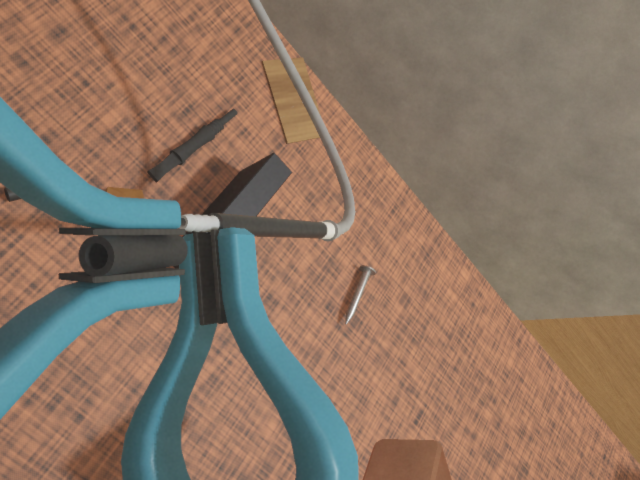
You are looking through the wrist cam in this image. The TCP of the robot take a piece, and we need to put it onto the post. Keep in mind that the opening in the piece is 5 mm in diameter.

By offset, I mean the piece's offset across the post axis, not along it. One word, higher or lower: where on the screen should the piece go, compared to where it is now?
higher
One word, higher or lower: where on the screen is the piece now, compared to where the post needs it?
lower
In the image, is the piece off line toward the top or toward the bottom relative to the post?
Toward the bottom
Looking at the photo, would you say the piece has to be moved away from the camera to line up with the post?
Yes
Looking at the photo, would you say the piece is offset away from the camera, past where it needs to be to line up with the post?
No
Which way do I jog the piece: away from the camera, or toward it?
away
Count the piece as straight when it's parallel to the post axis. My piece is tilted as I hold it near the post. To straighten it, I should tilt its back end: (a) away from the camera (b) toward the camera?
a
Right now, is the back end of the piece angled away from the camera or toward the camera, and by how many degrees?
Toward the camera, 11.3 degrees
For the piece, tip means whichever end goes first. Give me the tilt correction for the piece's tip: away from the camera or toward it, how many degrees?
Toward the camera, 11.3°
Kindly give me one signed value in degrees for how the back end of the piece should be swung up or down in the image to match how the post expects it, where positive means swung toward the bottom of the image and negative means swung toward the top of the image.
-1.7°
